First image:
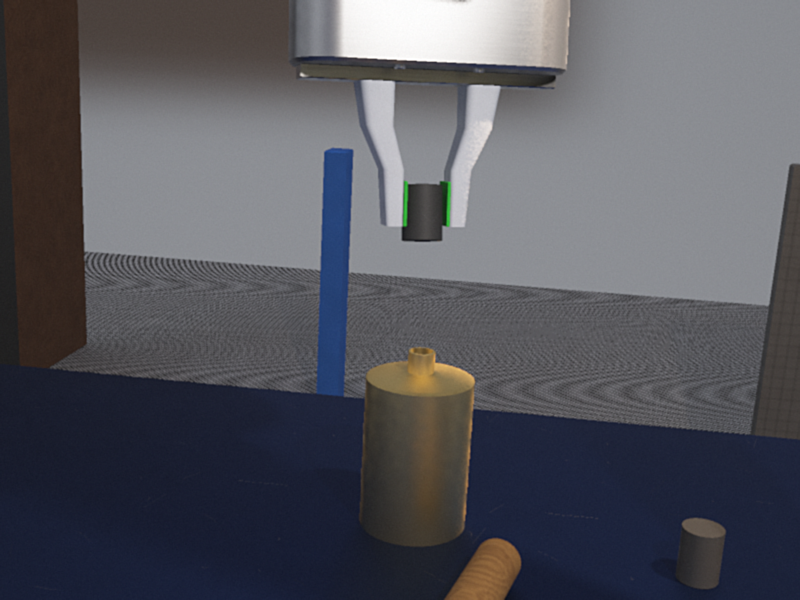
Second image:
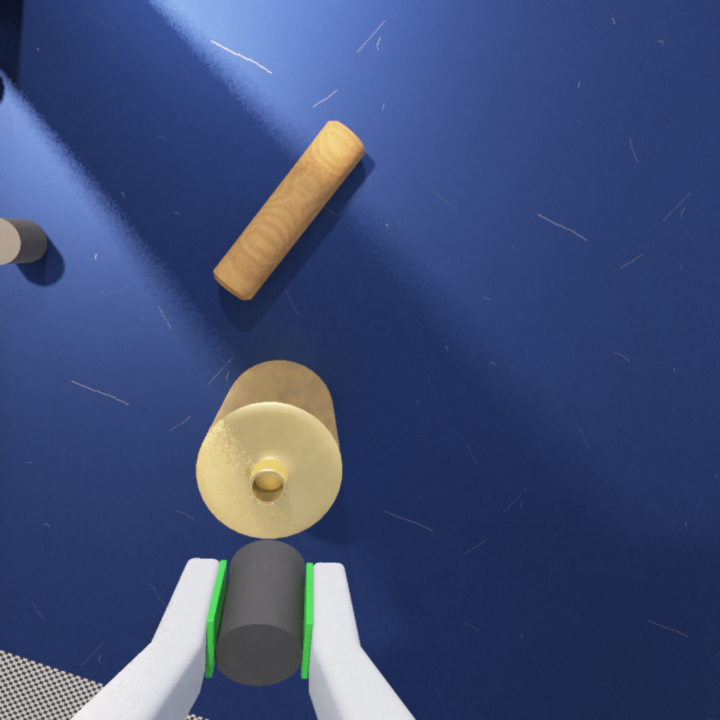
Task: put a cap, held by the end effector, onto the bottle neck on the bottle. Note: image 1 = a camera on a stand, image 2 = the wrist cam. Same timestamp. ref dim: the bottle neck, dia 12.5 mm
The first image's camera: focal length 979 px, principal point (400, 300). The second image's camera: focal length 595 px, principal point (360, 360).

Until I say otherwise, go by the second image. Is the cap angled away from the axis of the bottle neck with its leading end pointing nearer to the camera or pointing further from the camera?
Nearer

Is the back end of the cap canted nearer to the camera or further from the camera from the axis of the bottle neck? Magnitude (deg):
13 degrees further
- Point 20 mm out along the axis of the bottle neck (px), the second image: (263, 514)
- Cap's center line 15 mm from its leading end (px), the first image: (422, 207)

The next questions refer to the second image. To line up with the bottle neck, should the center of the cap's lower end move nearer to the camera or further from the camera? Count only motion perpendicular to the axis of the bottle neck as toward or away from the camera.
Further
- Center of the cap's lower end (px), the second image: (268, 568)
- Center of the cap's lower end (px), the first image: (422, 240)
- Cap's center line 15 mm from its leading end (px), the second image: (262, 617)
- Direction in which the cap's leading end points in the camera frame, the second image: [-0.06, -0.42, 0.91]
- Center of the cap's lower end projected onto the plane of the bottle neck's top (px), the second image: (278, 483)
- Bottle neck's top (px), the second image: (267, 487)
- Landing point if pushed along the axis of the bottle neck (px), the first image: (415, 352)

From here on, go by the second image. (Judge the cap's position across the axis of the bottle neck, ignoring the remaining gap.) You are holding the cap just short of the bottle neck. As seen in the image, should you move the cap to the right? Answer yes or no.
No

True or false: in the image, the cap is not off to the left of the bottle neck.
True
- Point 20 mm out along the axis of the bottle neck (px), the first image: (424, 309)
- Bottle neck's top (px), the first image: (421, 350)
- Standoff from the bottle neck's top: 52.0 mm
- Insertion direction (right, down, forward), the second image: [-0.09, -0.20, 0.98]

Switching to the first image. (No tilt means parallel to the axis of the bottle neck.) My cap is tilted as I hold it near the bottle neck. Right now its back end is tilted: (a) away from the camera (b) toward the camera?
a

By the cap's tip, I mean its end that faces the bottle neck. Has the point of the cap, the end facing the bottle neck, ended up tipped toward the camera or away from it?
Toward the camera
